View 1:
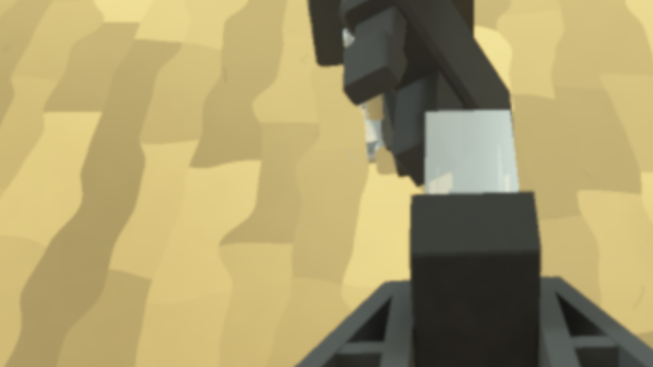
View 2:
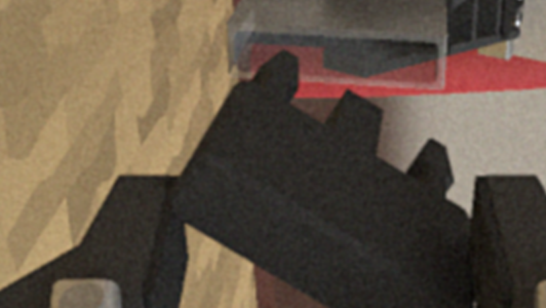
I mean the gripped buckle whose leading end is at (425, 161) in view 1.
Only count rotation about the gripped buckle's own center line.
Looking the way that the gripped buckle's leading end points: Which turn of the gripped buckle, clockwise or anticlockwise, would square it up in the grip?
anticlockwise
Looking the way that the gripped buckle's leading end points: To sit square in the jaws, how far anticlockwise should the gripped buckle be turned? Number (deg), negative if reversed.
30.4
